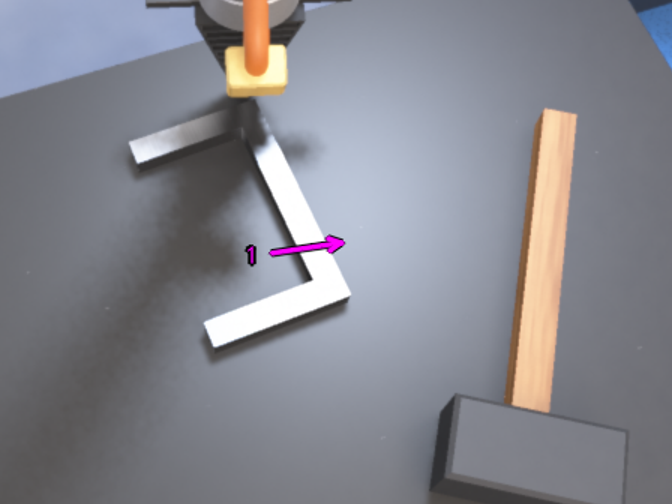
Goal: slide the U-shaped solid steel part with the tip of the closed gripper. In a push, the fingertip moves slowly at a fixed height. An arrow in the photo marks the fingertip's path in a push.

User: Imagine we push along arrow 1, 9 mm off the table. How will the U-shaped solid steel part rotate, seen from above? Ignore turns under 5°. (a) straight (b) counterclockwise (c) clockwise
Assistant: b
